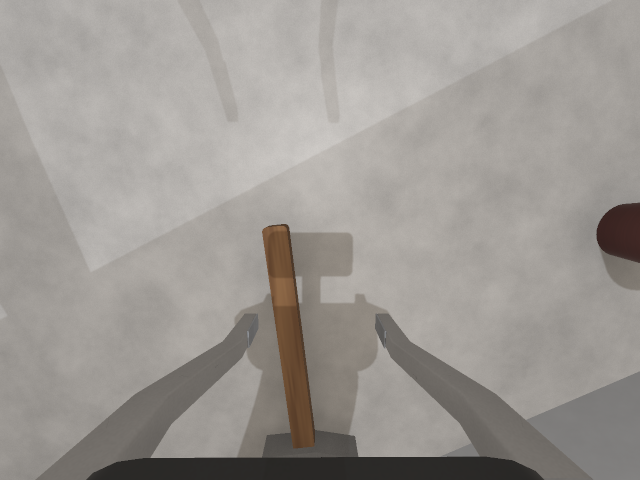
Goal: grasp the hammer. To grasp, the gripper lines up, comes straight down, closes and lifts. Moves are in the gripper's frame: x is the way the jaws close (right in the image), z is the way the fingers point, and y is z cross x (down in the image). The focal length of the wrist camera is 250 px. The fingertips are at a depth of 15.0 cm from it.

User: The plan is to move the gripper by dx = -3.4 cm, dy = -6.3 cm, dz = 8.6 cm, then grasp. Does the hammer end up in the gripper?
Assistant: No

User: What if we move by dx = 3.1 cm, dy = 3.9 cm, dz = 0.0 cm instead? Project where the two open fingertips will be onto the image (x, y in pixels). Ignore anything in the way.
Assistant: (310, 379) and (421, 379)

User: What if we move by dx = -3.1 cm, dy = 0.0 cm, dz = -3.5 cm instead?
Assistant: (171, 356) and (324, 357)

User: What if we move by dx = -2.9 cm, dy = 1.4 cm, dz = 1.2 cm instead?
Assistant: (218, 332) and (325, 332)

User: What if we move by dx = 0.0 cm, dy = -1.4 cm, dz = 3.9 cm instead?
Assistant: (270, 277) and (364, 278)

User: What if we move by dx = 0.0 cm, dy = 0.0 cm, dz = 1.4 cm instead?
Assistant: (263, 310) and (370, 311)

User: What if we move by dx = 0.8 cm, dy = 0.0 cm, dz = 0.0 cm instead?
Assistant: (271, 320) and (388, 320)

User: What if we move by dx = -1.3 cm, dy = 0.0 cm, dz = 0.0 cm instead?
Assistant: (237, 320) and (354, 321)
